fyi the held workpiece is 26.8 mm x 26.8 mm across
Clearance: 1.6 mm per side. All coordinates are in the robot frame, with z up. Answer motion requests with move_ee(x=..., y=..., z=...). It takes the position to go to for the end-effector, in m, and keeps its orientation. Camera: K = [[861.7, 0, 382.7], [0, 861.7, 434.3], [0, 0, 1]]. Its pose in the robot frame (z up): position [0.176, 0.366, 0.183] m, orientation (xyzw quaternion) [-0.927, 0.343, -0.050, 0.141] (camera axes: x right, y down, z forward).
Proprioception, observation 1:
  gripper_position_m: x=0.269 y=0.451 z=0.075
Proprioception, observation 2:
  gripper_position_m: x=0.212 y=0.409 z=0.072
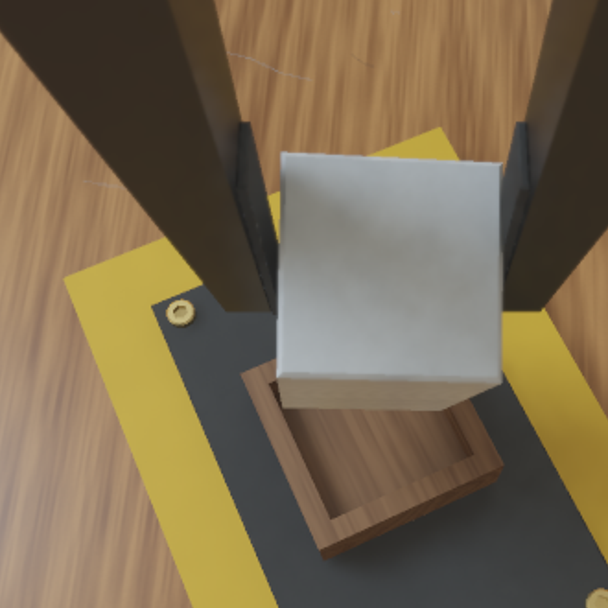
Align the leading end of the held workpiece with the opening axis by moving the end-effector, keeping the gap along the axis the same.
move_ee(x=0.207, y=0.402, z=0.072)

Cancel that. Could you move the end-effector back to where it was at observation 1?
move_ee(x=0.269, y=0.451, z=0.075)

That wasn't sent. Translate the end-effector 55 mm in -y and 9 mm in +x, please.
move_ee(x=0.221, y=0.354, z=0.072)
